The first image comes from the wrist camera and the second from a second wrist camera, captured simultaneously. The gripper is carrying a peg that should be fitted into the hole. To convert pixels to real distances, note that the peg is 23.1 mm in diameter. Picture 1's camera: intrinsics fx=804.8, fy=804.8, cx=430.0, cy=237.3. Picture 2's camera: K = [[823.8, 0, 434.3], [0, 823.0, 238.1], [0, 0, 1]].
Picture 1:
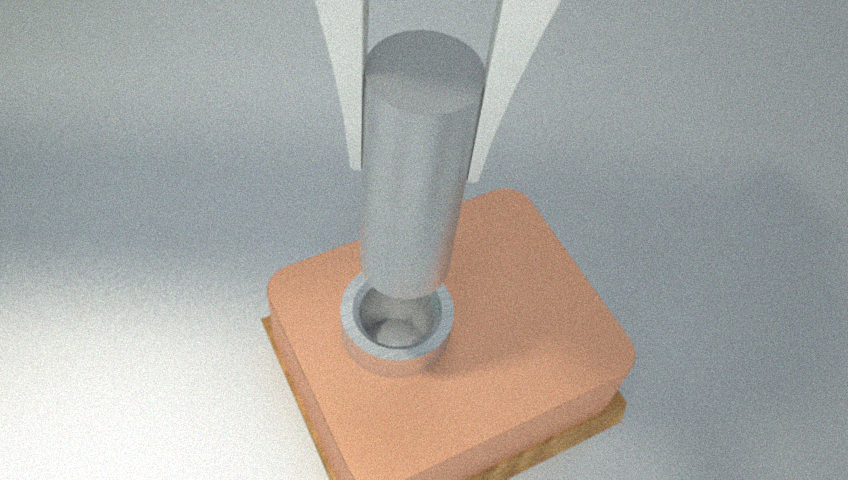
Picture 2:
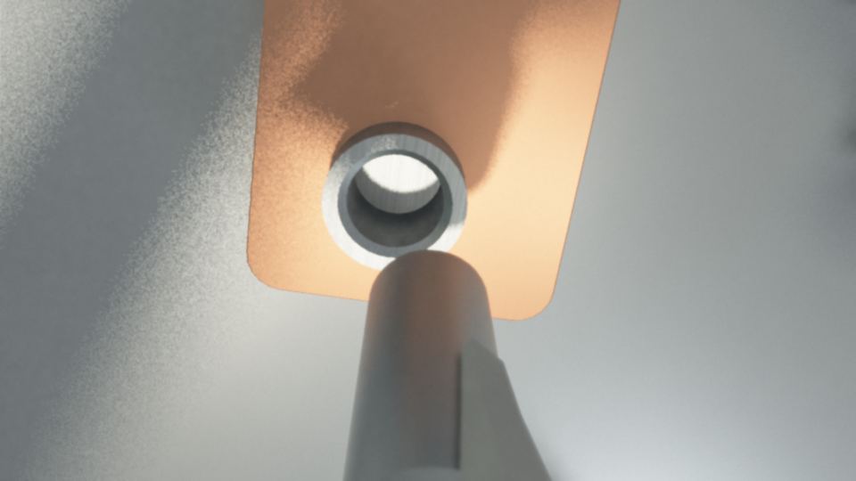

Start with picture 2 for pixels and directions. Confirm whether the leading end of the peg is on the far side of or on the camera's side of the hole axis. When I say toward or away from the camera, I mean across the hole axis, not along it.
far side

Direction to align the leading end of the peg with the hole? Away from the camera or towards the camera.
towards

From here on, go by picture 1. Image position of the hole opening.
[397, 309]

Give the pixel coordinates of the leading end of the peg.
[405, 260]

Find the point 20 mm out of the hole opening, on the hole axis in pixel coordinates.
[401, 273]

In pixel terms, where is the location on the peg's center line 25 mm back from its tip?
[411, 199]

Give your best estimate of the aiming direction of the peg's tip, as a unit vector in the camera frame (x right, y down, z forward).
[-0.09, 0.58, 0.81]

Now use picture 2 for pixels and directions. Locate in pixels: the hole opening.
[395, 205]

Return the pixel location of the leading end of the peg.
[428, 304]

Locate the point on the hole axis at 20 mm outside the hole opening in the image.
[391, 236]

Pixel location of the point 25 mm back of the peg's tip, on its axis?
[429, 372]

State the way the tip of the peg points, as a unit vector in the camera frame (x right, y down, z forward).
[-0.01, -0.37, 0.93]

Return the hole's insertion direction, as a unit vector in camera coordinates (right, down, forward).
[-0.01, -0.37, 0.93]

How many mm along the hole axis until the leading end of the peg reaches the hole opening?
41.5 mm

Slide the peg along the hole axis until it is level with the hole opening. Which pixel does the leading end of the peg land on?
[427, 227]

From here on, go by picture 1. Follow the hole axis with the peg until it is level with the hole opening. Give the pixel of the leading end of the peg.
[396, 337]
